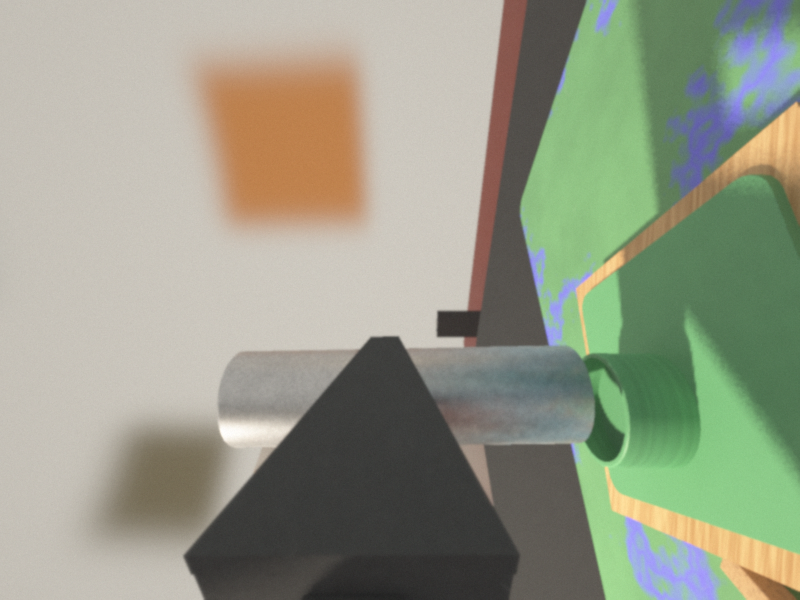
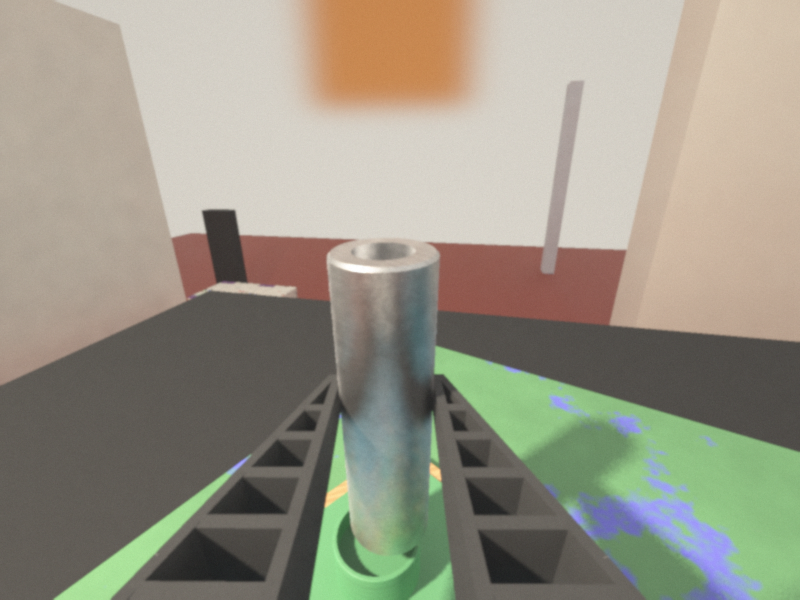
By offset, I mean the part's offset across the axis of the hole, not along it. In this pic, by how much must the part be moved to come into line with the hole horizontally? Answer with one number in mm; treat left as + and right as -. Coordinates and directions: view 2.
+6.1 mm
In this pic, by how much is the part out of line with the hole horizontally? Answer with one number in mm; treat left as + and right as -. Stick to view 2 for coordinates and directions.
-6.1 mm
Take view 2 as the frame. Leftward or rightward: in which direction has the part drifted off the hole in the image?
Rightward
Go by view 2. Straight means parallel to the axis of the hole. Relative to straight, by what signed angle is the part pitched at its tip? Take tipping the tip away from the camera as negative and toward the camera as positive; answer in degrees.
-3°
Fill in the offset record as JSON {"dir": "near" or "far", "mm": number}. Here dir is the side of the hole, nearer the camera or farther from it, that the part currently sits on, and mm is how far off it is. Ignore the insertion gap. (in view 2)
{"dir": "far", "mm": 0.8}
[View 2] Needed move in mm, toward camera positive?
0.8 mm
